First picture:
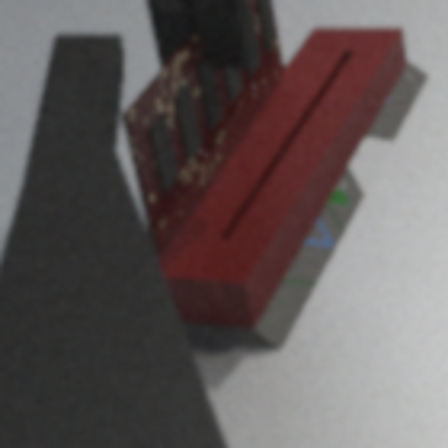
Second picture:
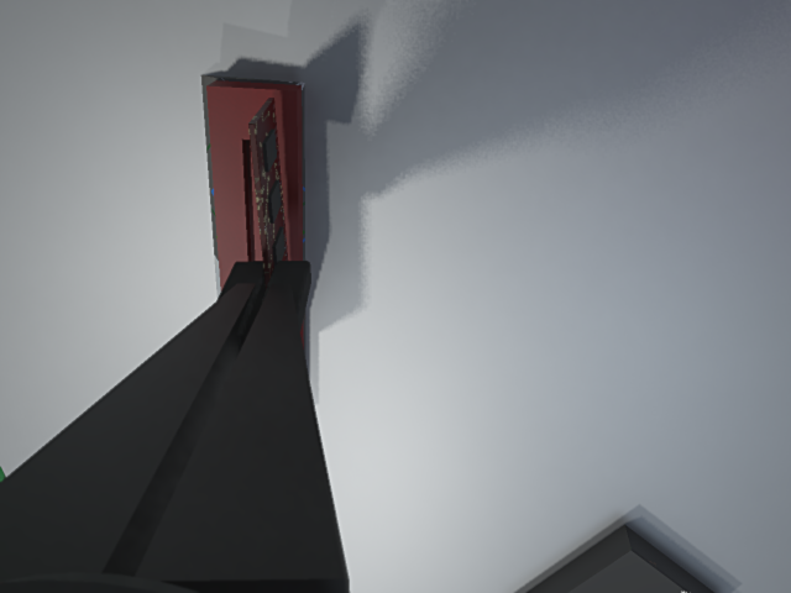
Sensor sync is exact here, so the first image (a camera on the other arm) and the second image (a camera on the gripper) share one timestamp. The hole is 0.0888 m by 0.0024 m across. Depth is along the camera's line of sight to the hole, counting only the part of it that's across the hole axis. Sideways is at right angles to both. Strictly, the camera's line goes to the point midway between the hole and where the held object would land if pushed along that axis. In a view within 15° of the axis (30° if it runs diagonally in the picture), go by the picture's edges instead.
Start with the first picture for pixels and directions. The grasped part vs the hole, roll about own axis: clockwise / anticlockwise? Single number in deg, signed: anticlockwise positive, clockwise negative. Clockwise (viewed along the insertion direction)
3
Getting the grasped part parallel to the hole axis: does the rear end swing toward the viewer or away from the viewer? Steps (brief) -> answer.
Leading end at (226, 149)
10 mm back along its center line: (219, 110)
If it were straight, that would be at (218, 111)
The difference has a component of 0.6 px away from the viewer
At about 1.94 px/mm, that's 0.6 / 1.94 = 0.3 mm
Its rear end leans asin(0.3 / 10) = 2° that way, so its leading end points toward the viewer
So: Toward
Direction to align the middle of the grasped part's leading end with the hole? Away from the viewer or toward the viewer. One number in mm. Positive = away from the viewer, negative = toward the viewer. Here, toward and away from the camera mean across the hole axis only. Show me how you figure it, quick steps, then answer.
The first picture: leading end at (226, 149), hole at (293, 134)
The second picture: leading end at (284, 243), hole at (252, 277)
Let g be the gap along the axis, d the offset away from the first picture's camera, and s the offset to the right in the first picture
s ≈ -15.8 mm
In the first picture it looks -0.7 mm out along the axis: 0.89 g + 0.46 d + 0.01 s = -0.7
In the second picture it looks 4.6 mm across the axis (right is positive): 0.76 d - 0.65 s = 4.6
Solving: g = 3.2 mm, d = -7.5 mm
So: 7.5
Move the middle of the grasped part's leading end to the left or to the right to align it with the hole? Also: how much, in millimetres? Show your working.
Leading end at (226, 149), hole at (293, 134)
Gap along the axis ≈ 3.3 mm
Pushed straight in, it lands at (229, 162)
Its miss has a component of 68.3 px to the left
Scale that way ≈ 4.32 px/mm
Offset = 68.3 / 4.32 = 15.8 mm
So: 15.8 mm right
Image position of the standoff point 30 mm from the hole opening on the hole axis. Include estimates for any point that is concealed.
(272, 17)
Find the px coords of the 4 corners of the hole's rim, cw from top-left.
(343, 54), (351, 54), (231, 235), (220, 235)
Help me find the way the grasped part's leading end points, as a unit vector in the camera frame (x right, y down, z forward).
[0.18, 0.90, 0.40]
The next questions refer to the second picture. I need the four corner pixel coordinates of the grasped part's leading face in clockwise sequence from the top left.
(269, 105), (275, 105), (296, 357), (292, 357)
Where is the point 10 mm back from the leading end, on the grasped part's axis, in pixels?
(279, 257)
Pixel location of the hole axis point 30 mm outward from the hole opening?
(232, 321)
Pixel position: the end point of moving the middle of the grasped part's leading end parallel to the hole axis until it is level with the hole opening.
(285, 239)
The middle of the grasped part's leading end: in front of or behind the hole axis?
In front
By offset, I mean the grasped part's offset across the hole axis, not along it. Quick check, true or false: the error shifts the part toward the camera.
True
